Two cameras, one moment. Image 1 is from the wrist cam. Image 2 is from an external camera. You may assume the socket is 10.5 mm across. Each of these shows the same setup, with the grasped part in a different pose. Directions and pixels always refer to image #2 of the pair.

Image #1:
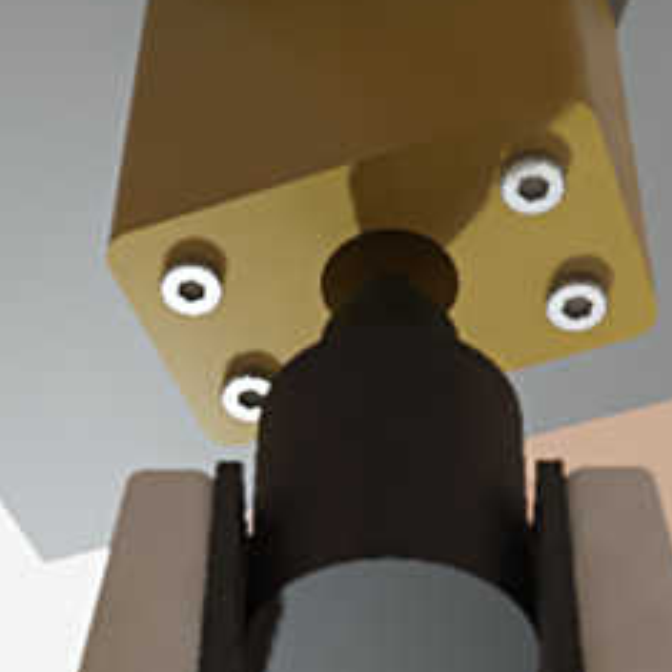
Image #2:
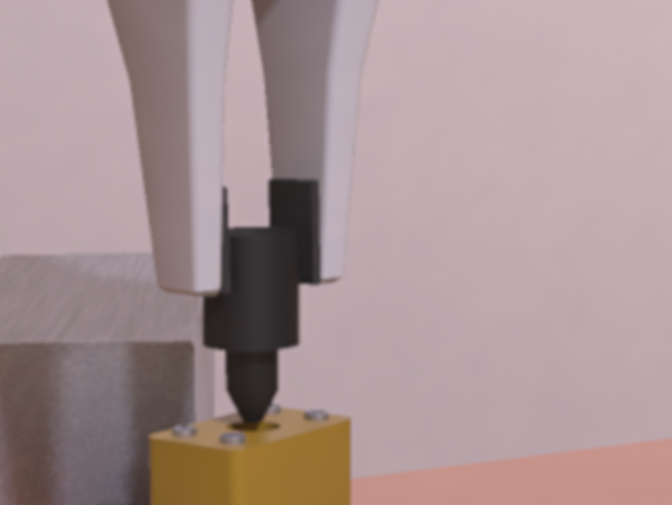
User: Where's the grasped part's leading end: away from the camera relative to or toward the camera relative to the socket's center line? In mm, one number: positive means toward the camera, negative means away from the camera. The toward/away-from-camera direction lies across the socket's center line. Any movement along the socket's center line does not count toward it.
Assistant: -0.1
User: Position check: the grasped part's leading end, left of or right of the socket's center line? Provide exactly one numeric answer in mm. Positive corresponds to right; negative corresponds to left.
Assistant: 0.0
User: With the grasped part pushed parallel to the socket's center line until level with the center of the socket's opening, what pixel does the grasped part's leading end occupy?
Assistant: (252,426)

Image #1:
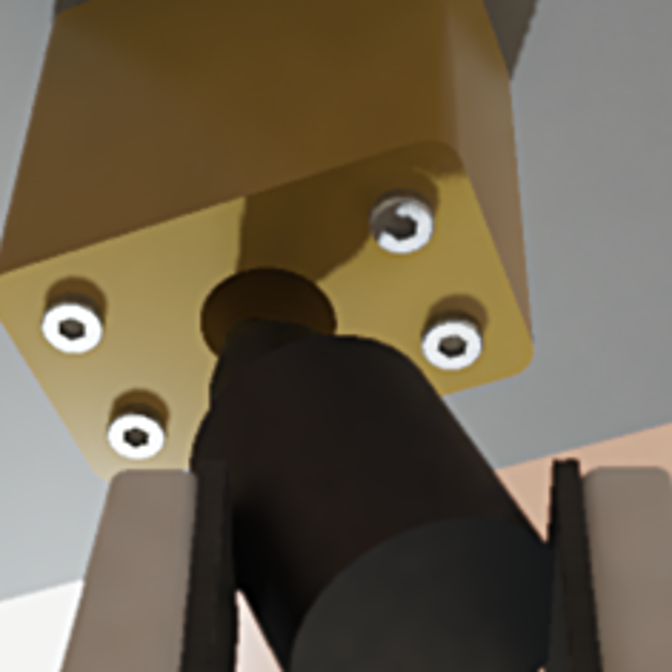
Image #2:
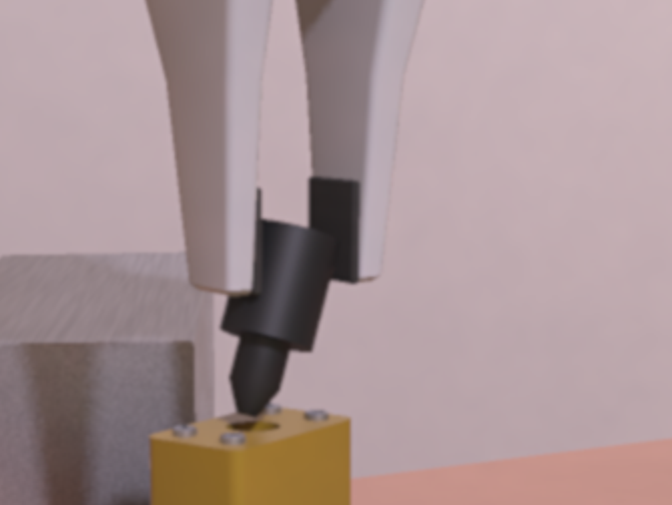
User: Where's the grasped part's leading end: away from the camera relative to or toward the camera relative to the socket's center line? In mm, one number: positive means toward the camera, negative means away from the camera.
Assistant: +0.6
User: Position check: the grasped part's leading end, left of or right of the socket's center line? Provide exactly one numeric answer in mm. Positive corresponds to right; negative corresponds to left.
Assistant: -1.2
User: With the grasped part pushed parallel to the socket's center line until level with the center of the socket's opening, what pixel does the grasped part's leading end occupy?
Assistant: (246,427)

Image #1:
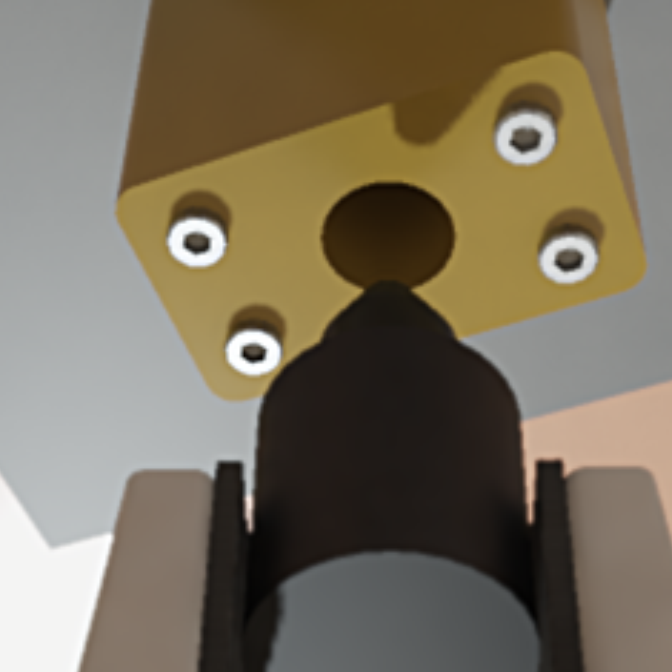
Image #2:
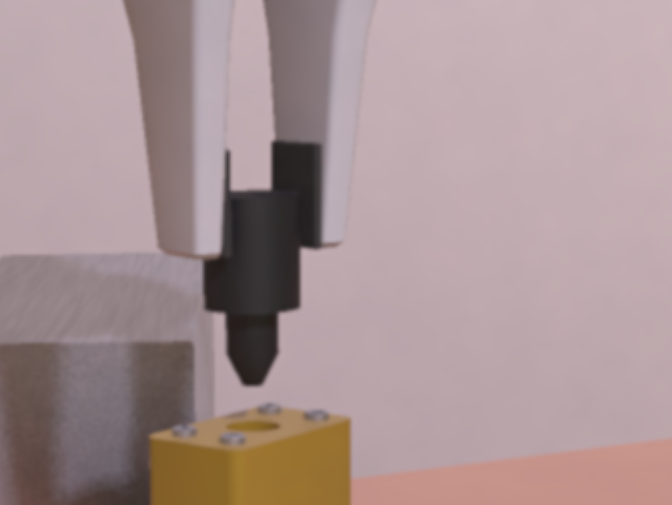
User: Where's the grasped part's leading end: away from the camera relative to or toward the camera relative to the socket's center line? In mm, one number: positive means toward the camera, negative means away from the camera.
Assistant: 0.0
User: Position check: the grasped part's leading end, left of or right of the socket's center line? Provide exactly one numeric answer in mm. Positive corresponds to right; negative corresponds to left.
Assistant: 0.0
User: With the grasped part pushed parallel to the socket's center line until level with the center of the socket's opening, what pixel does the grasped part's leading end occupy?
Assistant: (253,426)

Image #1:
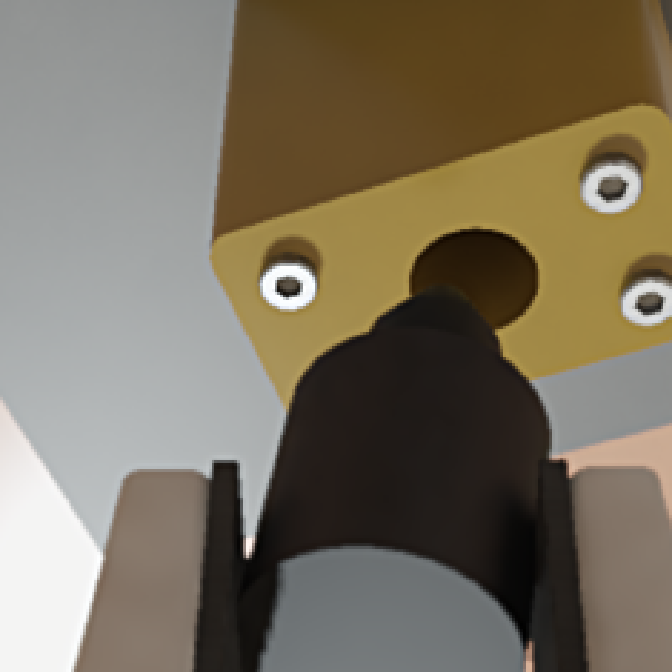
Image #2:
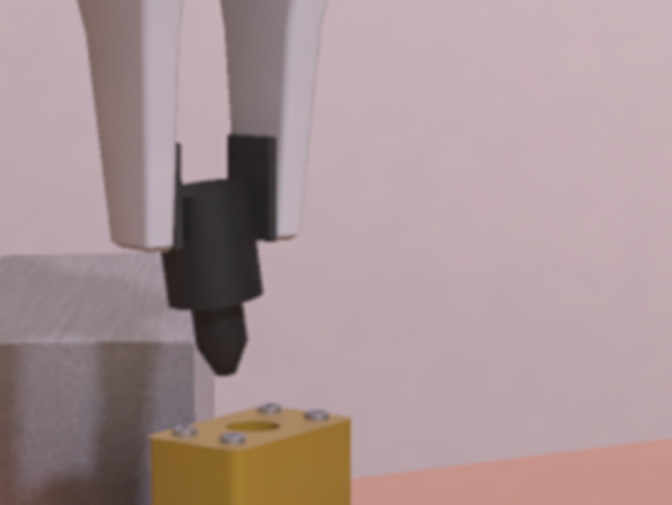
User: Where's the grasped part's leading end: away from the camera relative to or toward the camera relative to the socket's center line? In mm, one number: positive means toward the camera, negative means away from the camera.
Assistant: -2.8
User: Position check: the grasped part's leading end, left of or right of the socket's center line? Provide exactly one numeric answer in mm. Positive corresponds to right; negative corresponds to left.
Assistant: -5.0
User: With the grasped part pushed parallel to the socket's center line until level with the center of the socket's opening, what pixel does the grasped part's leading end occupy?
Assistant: (226,423)

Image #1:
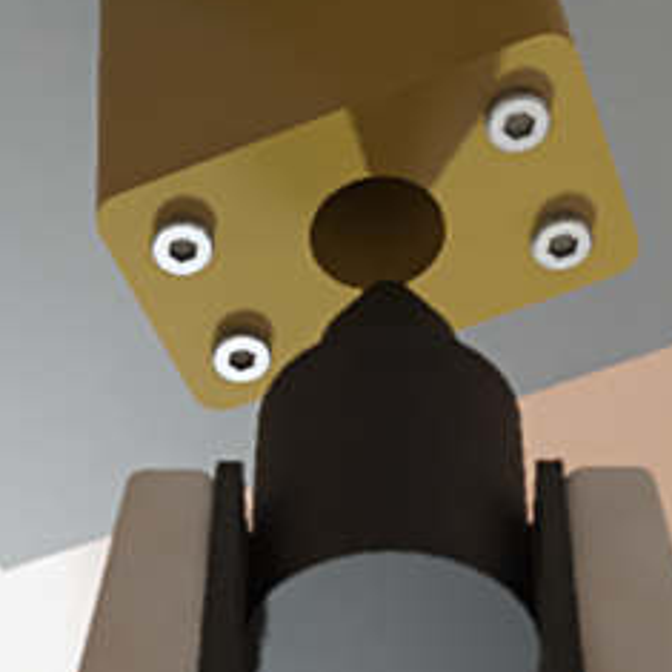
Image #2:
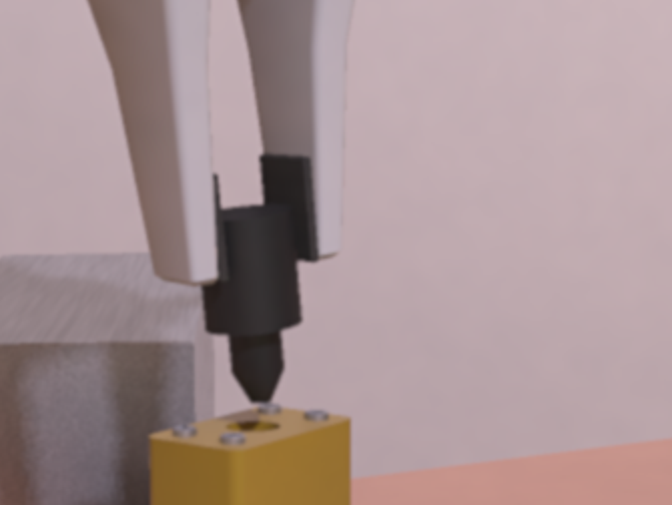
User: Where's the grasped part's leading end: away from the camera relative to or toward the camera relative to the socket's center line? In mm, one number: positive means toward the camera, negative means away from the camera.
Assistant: +1.9
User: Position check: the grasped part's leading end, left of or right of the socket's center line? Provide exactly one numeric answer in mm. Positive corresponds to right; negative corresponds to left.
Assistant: +1.6
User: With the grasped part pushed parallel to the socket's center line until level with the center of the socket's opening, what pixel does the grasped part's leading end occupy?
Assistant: (261,428)

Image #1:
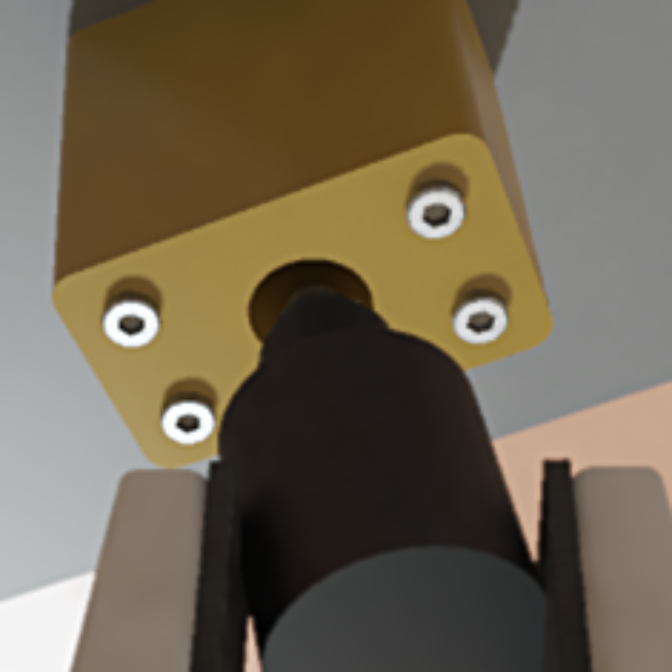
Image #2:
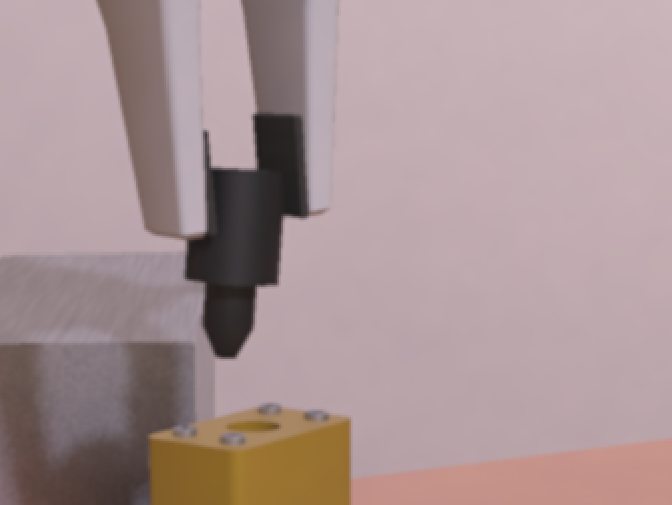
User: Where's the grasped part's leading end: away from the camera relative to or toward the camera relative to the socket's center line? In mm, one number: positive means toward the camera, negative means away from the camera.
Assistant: -7.8
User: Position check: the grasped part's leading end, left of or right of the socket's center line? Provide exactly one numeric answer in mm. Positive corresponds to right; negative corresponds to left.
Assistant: -5.2
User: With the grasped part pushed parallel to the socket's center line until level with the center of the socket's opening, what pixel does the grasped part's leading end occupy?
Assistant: (226,418)
